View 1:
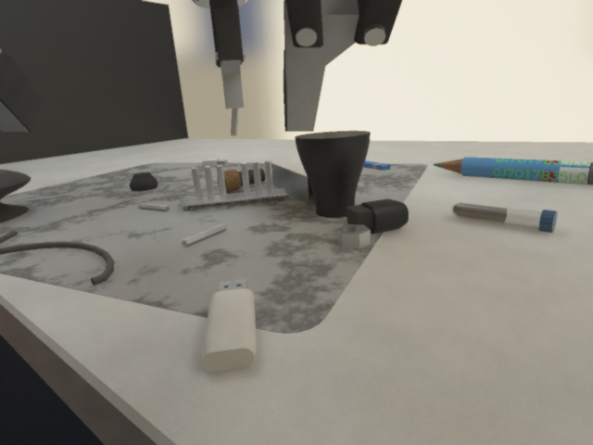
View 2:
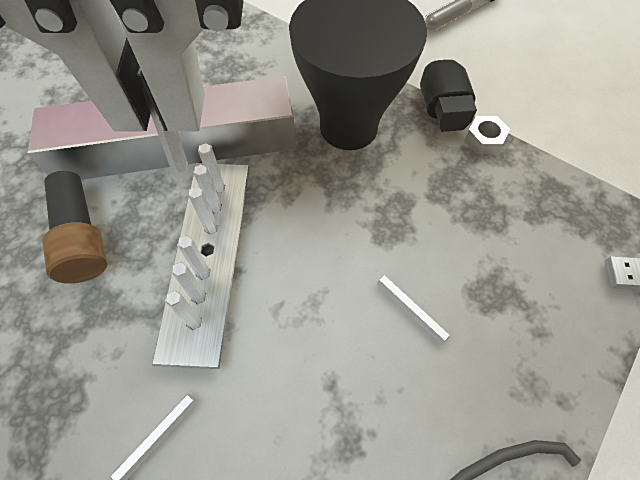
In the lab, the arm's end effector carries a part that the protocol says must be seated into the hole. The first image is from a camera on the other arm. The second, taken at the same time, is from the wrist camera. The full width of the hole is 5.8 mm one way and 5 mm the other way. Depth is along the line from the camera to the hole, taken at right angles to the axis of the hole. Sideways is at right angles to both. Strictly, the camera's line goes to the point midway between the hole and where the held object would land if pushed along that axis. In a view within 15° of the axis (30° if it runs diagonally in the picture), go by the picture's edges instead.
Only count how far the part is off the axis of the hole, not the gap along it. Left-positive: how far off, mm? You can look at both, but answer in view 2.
-3.8 mm
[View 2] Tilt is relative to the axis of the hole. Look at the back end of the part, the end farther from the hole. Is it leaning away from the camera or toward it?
Away
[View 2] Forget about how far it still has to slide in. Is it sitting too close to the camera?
No
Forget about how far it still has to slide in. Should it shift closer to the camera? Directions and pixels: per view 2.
Yes
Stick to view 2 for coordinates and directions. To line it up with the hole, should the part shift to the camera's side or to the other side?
the camera's side
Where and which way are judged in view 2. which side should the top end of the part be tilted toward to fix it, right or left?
left
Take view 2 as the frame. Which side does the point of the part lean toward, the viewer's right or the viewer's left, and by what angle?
The viewer's left, 5°
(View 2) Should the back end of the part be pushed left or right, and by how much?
Left, 5°
